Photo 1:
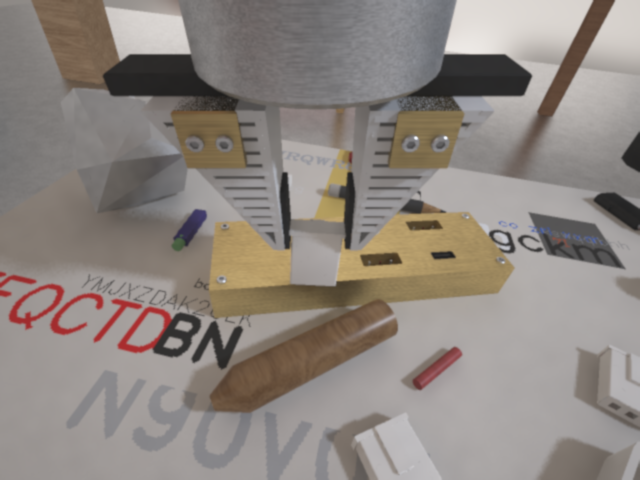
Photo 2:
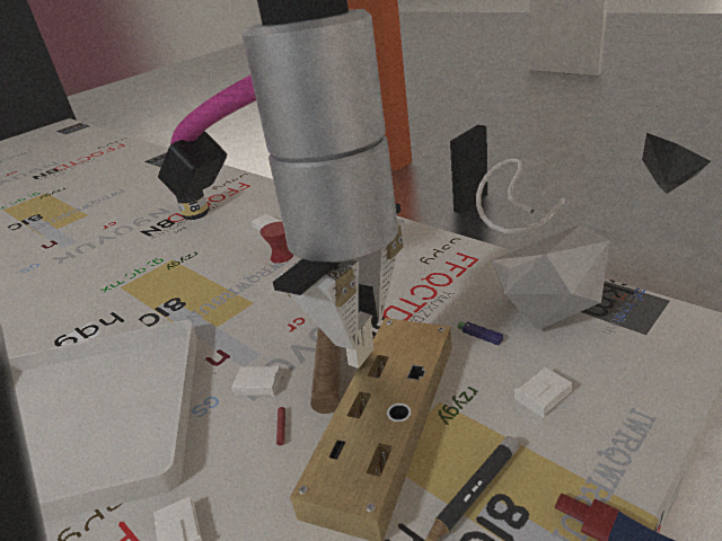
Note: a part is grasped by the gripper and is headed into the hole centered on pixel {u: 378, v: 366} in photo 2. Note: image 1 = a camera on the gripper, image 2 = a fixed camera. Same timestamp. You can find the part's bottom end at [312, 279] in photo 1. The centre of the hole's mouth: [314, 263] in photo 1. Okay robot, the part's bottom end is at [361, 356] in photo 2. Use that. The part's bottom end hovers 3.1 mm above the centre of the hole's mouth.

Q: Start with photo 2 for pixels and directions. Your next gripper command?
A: Tilt the part's rear end 2.7° left and 2.1° away from the camera, pivoting on its leading end. Turn it 9.4° counterclockwise, as seen from its rear end. Move the part 10 mm right and 9 mm toward the camera. Then guide it straight in.
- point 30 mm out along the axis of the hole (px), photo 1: [319, 215]
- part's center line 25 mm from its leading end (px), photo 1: [316, 236]
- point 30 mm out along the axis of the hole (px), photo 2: [372, 331]
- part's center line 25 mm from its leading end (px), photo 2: [358, 328]
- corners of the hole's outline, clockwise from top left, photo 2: [377, 354], [389, 356], [379, 378], [366, 376]
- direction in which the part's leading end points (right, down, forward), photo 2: [0.08, 0.82, 0.56]
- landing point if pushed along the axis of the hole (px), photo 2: [361, 360]
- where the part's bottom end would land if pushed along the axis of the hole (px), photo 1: [312, 283]
